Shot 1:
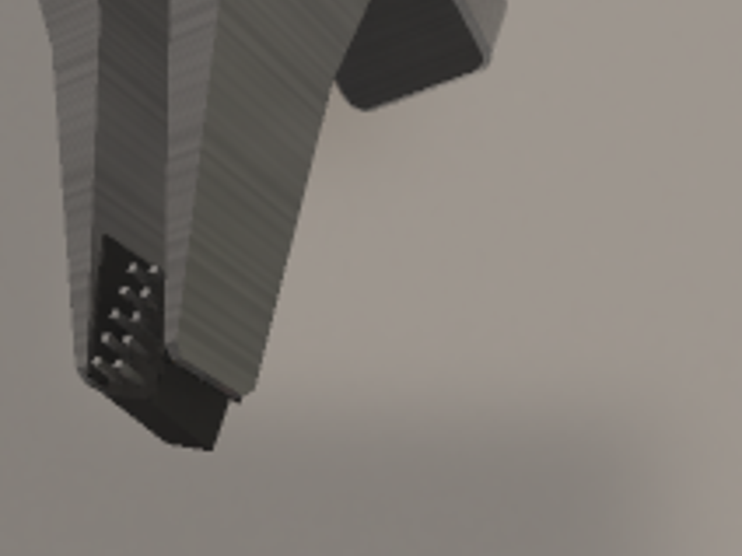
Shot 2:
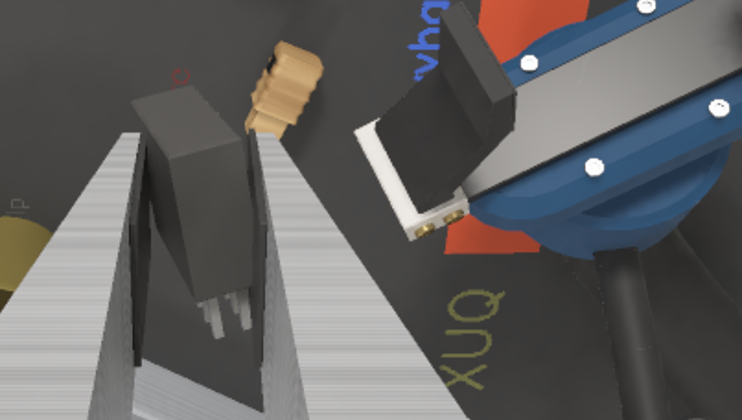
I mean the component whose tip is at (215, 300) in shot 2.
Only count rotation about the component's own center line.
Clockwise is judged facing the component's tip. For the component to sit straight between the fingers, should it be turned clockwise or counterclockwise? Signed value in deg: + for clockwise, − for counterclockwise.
-16
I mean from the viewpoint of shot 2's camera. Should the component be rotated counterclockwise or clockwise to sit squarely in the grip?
Clockwise
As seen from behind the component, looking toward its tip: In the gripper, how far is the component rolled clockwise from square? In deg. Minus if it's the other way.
-16
